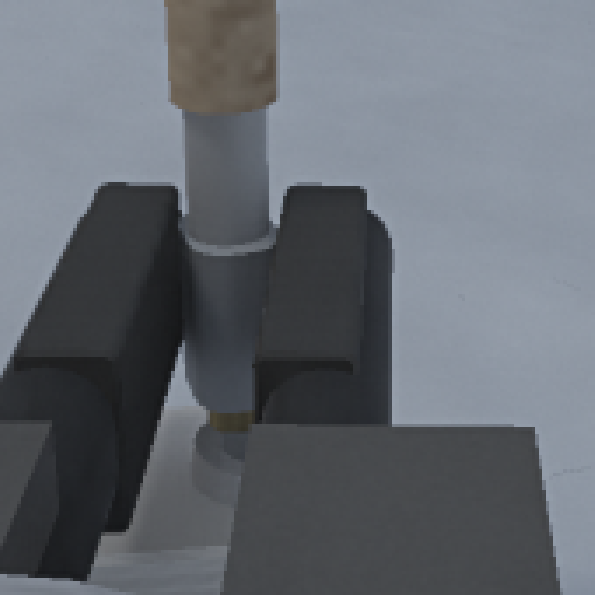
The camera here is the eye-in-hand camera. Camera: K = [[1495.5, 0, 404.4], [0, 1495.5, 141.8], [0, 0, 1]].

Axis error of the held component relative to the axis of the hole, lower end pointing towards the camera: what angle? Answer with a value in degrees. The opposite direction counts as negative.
-0.3
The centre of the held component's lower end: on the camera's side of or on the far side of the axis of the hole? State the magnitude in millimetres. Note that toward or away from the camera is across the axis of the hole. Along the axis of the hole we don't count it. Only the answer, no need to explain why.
4 mm to the far side
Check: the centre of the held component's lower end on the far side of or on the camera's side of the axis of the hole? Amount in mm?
4 mm to the far side
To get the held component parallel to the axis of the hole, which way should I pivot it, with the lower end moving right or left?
Left
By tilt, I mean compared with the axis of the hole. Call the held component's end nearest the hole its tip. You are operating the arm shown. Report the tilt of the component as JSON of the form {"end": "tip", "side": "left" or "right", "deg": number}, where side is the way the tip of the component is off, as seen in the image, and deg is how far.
{"end": "tip", "side": "right", "deg": 9.1}
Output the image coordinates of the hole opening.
(252, 445)
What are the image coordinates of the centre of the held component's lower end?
(235, 419)
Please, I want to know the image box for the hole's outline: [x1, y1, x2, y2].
[220, 427, 283, 463]
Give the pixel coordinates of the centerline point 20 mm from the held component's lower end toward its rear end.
(230, 264)
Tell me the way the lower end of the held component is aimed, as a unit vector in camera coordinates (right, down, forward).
[-0.01, 0.93, 0.36]
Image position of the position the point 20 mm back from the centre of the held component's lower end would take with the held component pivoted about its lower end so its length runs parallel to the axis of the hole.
(258, 266)
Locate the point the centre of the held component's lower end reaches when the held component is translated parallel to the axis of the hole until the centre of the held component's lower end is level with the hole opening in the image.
(234, 423)
